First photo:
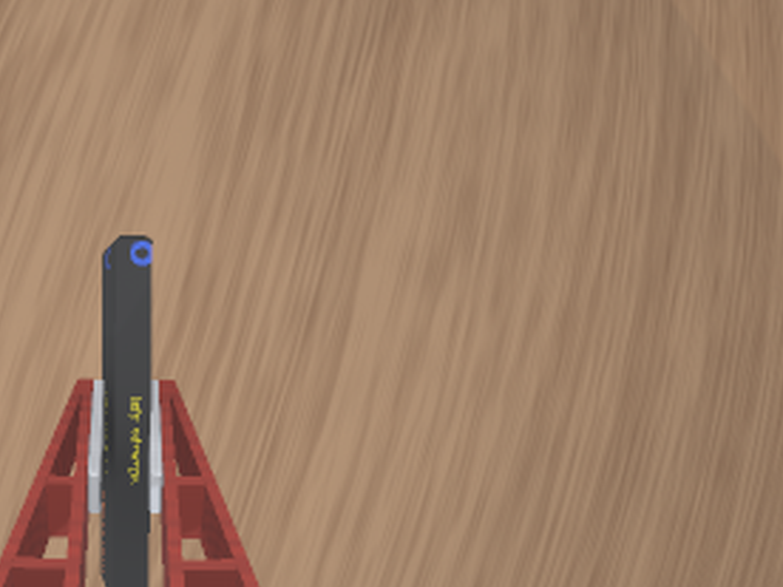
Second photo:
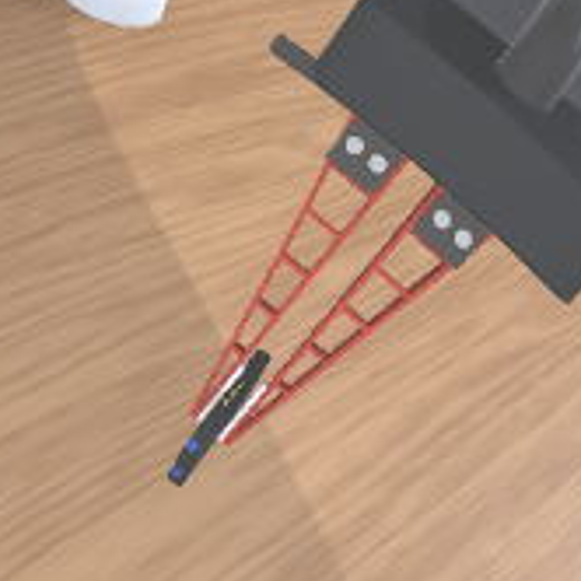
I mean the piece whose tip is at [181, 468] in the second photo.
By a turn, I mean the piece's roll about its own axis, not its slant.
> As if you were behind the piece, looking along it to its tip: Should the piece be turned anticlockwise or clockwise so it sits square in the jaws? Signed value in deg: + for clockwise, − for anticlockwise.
-8.3
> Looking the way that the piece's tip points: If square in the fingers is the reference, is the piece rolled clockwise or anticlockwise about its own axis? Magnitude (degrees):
clockwise, 8.3°
